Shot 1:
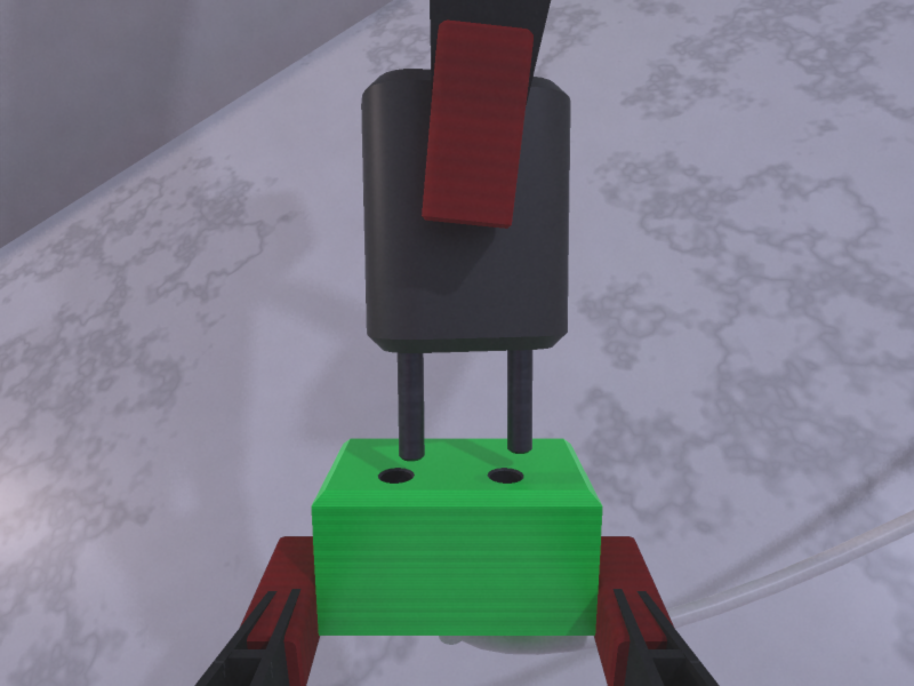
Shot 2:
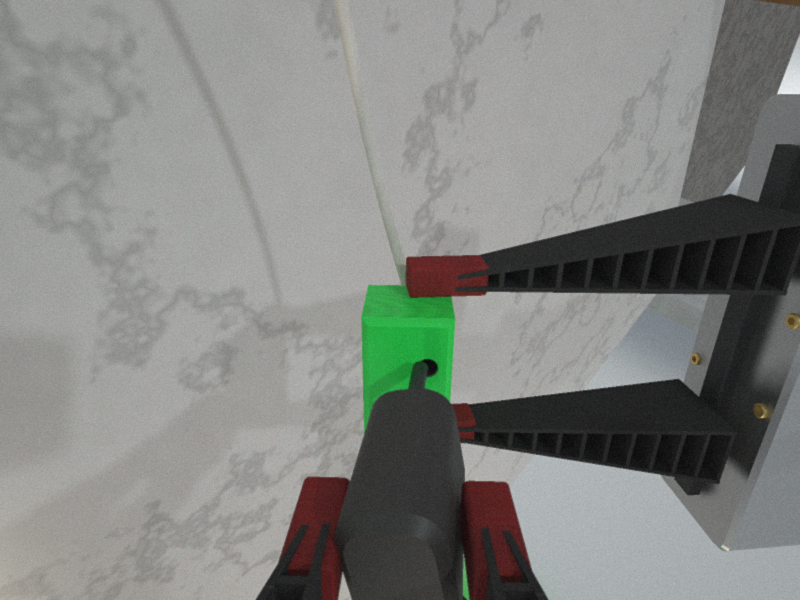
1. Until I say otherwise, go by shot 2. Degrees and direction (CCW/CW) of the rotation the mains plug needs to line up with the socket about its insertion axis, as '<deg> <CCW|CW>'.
11 CW
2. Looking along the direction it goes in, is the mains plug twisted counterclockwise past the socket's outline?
Yes.
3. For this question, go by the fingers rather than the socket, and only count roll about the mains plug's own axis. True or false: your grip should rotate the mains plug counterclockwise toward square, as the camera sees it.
False
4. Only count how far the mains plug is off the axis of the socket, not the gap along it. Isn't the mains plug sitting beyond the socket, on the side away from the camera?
No
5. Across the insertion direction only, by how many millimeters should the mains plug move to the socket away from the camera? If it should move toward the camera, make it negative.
+2.8 mm
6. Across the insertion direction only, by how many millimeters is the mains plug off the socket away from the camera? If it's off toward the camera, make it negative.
-2.8 mm
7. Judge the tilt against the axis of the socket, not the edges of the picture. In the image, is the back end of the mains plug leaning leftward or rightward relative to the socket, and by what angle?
Leftward, 6°
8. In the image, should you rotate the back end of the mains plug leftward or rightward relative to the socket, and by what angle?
Rightward, 6°
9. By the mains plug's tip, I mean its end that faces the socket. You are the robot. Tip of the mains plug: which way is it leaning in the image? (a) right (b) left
a
